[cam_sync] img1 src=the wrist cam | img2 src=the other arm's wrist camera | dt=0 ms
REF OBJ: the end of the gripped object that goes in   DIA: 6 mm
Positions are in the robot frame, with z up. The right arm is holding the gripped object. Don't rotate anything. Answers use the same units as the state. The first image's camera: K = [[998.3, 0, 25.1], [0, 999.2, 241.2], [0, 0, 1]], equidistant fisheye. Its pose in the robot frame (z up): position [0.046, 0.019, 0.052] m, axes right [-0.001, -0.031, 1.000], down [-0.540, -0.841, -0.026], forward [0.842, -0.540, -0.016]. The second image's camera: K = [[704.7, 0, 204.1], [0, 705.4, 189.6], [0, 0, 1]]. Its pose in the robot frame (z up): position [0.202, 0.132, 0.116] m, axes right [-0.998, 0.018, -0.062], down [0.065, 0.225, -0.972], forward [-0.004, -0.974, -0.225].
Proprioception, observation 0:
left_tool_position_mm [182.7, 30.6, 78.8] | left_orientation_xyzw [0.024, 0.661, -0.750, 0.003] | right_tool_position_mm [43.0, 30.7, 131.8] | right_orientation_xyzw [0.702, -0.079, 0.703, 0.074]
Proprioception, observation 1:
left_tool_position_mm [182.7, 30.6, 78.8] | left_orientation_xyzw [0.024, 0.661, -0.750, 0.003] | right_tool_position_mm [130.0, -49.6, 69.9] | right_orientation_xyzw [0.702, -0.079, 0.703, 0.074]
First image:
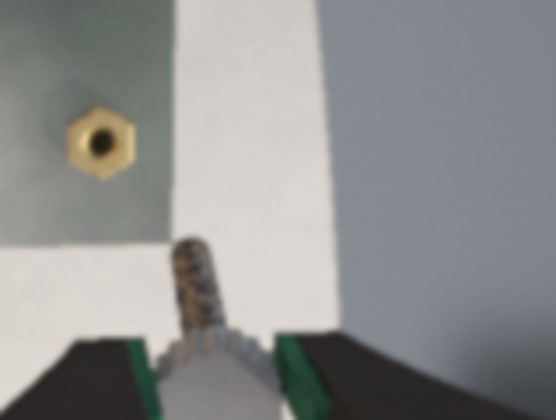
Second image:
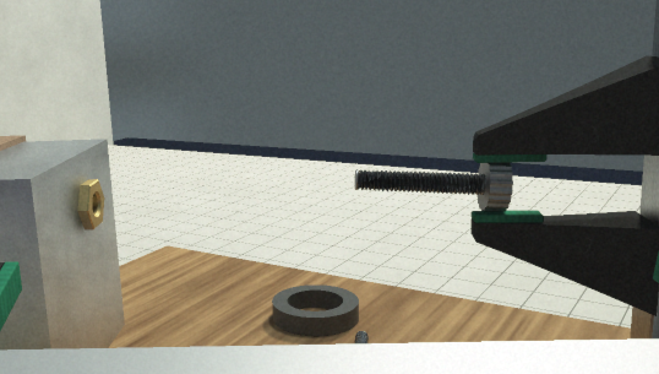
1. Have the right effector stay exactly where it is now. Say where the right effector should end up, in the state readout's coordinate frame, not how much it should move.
[130.0, -49.6, 69.9]
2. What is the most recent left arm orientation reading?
[0.024, 0.661, -0.750, 0.003]
